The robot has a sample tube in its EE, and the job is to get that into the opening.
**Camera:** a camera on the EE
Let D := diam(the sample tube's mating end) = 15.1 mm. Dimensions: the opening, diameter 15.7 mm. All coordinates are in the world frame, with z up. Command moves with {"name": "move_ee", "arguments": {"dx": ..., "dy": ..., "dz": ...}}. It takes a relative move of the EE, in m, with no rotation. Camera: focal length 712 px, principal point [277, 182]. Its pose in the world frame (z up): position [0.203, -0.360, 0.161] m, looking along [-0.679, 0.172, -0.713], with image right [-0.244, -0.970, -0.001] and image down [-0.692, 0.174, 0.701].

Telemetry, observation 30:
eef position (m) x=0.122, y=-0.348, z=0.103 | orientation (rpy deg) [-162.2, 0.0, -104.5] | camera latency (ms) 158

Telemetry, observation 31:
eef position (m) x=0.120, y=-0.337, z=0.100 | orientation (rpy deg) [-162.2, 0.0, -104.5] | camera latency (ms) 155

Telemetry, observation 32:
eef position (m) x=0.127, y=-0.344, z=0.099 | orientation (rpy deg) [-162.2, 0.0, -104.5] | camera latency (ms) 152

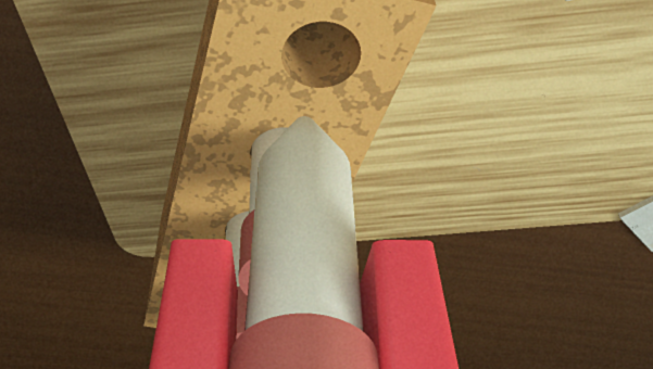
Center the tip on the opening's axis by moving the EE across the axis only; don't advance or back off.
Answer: {"name": "move_ee", "arguments": {"dx": 0.000, "dy": -0.004, "dz": 0.000}}

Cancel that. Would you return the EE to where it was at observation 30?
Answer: {"name": "move_ee", "arguments": {"dx": -0.005, "dy": -0.004, "dz": 0.004}}

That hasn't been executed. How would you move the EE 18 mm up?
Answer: {"name": "move_ee", "arguments": {"dx": 0.000, "dy": 0.000, "dz": 0.018}}
